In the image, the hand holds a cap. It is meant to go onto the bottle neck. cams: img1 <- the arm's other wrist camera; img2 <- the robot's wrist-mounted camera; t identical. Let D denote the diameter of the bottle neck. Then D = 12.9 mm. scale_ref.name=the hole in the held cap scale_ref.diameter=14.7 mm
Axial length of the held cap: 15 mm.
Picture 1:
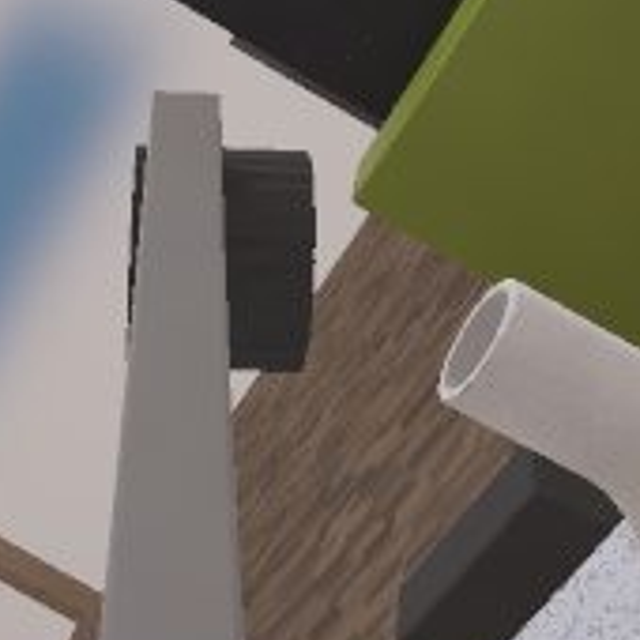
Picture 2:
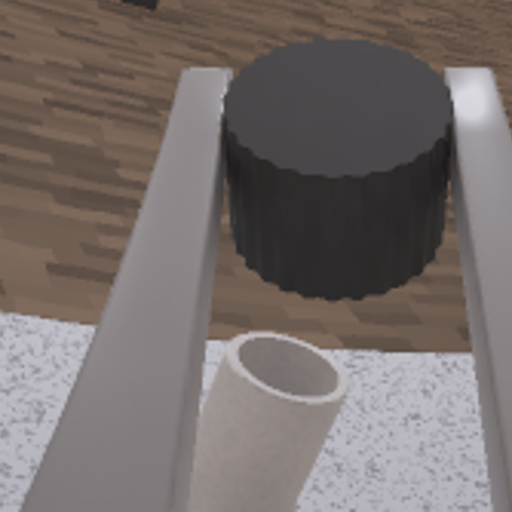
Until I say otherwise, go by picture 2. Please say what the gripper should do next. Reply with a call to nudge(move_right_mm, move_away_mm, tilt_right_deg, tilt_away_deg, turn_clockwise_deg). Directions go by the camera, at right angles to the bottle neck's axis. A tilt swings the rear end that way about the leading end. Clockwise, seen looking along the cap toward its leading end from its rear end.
nudge(0.9, 1.3, 15, 24, 0)
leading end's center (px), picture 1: [302, 261]
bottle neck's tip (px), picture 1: [475, 339]
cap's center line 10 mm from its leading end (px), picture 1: [190, 257]
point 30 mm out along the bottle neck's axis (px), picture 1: [188, 175]
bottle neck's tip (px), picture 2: [288, 366]
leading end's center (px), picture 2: [337, 225]
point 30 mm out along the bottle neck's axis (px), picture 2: [394, 107]
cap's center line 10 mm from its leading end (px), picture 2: [338, 146]
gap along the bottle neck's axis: 17.3 mm
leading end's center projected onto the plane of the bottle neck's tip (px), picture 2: [277, 368]
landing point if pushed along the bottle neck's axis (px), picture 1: [467, 353]
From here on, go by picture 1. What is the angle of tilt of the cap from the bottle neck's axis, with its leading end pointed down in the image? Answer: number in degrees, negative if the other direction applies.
-28
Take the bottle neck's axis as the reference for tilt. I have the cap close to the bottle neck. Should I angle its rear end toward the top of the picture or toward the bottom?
Top
